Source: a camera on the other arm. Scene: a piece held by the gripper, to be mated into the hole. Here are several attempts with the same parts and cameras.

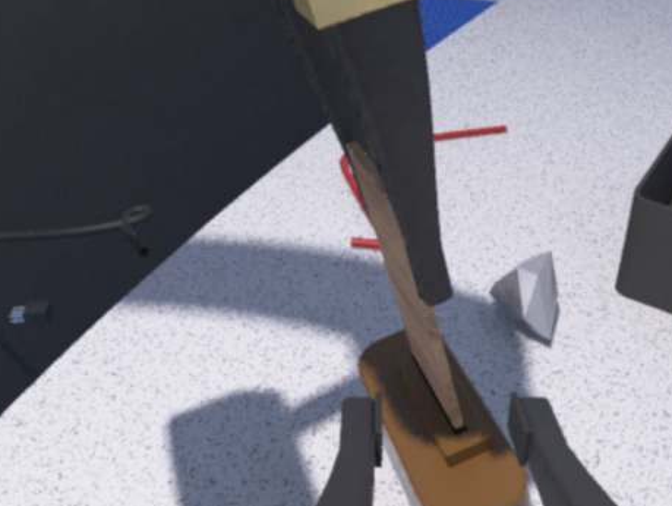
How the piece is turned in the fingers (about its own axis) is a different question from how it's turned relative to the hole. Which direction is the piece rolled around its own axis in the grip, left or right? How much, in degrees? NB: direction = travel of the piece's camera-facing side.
0°
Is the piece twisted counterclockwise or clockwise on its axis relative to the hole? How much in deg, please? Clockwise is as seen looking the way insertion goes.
0°
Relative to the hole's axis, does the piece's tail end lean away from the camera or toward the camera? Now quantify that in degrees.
0°
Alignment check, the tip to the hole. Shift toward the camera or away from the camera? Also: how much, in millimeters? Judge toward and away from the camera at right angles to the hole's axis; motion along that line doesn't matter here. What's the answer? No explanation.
0 mm
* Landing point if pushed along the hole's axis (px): (437, 390)
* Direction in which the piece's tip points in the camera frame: [0.25, 0.65, 0.72]
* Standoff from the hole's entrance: 2 mm

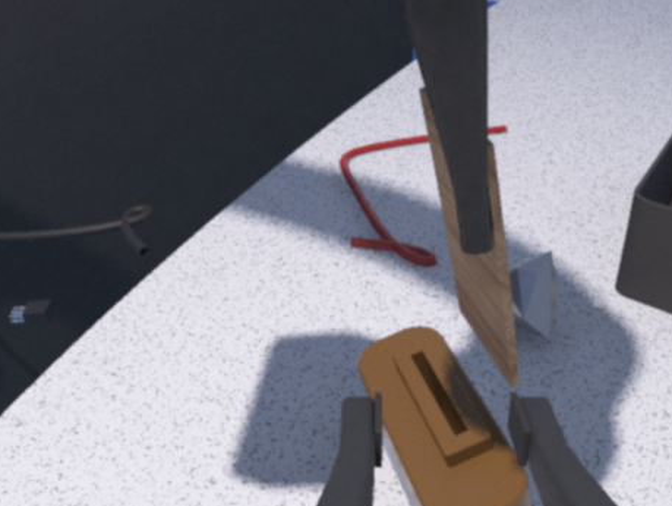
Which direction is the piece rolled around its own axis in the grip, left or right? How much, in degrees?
Right, 25°
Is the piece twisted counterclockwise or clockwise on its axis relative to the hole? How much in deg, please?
0°
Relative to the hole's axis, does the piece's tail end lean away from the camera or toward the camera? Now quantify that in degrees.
Toward, 1°
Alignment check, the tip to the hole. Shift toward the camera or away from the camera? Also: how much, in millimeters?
Toward, 3 mm
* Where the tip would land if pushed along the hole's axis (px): (493, 371)
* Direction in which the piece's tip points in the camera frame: [0.21, 0.64, 0.74]
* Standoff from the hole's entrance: 12 mm

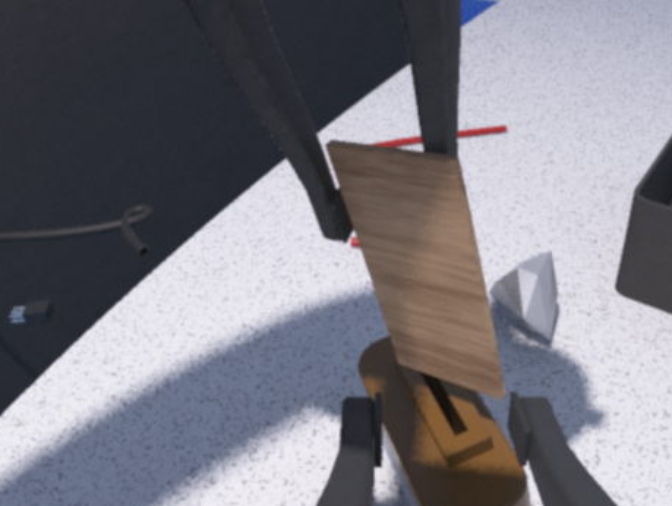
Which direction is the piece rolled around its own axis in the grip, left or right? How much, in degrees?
Left, 18°
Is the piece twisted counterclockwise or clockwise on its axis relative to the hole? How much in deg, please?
Counterclockwise, 35°
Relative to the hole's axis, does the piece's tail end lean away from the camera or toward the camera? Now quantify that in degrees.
0°
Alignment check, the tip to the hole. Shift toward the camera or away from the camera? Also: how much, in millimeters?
Away, 5 mm
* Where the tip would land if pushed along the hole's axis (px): (455, 397)
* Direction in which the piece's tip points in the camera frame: [0.25, 0.65, 0.72]
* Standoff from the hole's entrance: 10 mm

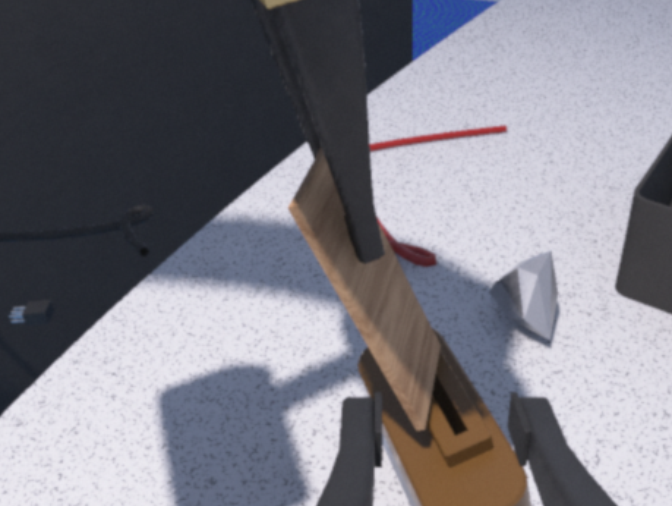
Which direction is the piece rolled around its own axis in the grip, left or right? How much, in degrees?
Left, 27°
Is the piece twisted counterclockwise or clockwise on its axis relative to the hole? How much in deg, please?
Clockwise, 28°
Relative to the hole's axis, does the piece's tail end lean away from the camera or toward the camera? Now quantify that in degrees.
Away, 8°
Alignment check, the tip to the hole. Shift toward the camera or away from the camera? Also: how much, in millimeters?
0 mm
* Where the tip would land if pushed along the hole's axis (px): (431, 393)
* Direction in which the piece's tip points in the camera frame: [0.42, 0.69, 0.60]
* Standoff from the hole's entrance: 4 mm

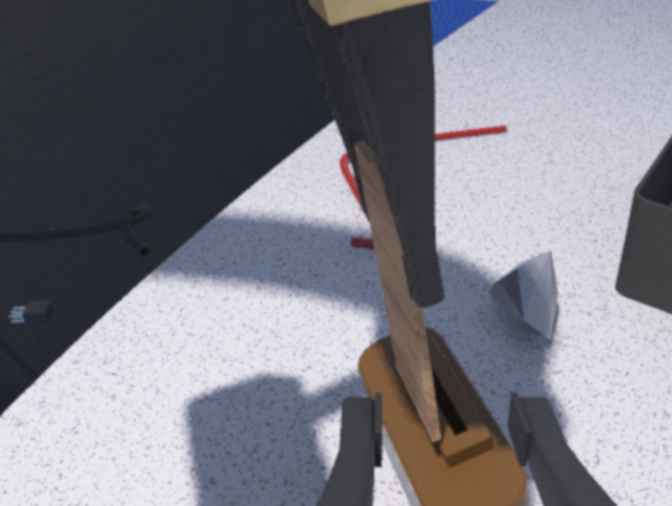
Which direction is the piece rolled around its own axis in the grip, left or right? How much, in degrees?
0°
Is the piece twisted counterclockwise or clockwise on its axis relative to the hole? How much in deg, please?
Clockwise, 2°
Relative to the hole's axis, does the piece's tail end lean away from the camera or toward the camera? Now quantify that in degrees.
Away, 6°
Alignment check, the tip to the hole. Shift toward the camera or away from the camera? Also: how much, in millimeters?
Away, 4 mm
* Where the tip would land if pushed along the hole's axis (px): (418, 405)
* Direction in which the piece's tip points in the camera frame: [0.16, 0.74, 0.65]
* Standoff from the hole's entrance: 2 mm

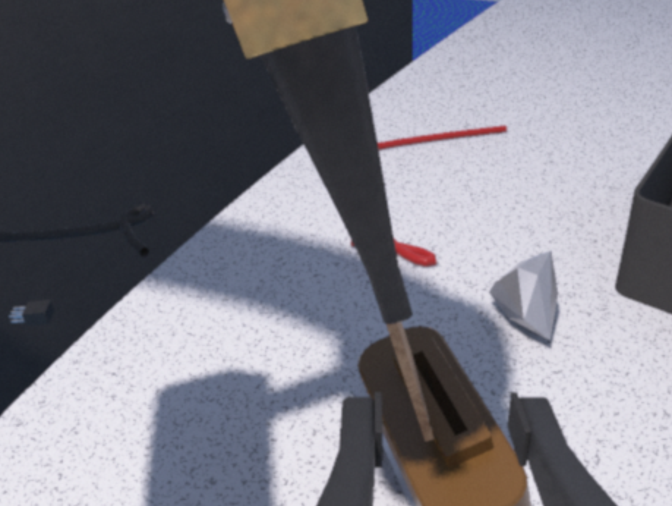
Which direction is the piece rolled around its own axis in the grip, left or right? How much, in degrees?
0°
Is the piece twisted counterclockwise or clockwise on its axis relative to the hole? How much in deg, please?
Clockwise, 10°
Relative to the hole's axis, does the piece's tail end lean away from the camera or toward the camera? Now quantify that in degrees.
0°
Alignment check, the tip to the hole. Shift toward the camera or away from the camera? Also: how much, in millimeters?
Away, 1 mm
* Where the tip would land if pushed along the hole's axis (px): (419, 397)
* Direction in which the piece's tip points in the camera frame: [0.26, 0.65, 0.71]
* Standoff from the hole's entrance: 1 mm

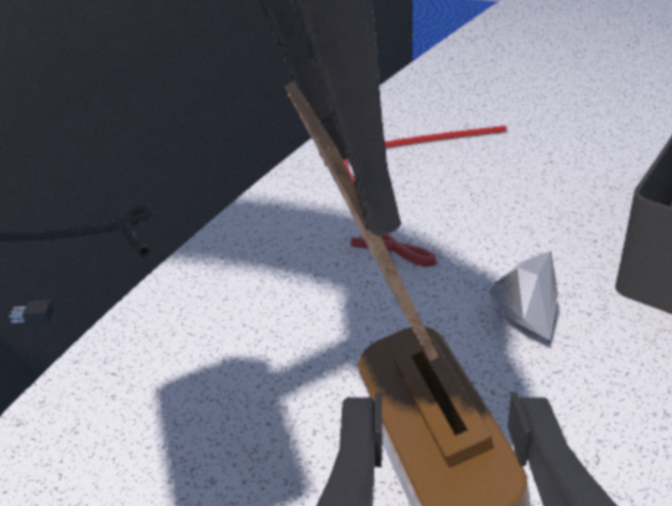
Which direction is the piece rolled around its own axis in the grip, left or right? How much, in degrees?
Left, 1°
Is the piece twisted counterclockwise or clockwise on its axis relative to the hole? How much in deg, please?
Clockwise, 1°
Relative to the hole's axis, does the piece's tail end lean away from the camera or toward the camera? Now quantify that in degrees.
Toward, 6°
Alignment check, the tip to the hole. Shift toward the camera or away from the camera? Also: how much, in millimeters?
Toward, 14 mm
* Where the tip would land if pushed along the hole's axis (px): (425, 364)
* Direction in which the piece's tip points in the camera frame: [0.35, 0.53, 0.77]
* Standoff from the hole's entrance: 22 mm

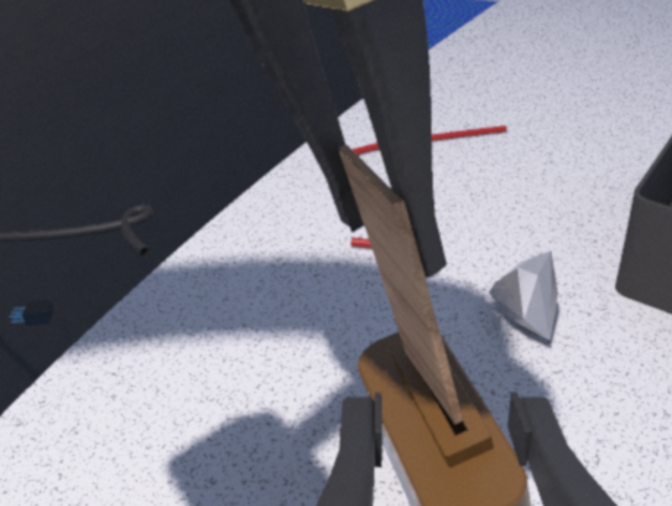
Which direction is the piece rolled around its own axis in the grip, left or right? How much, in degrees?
Left, 13°
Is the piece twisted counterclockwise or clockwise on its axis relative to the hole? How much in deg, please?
Counterclockwise, 4°
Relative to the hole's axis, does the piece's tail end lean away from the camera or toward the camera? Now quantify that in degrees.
0°
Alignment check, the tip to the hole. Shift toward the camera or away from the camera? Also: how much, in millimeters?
Toward, 3 mm
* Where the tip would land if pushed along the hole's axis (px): (433, 385)
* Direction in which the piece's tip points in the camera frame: [0.26, 0.65, 0.71]
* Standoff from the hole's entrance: 0 mm
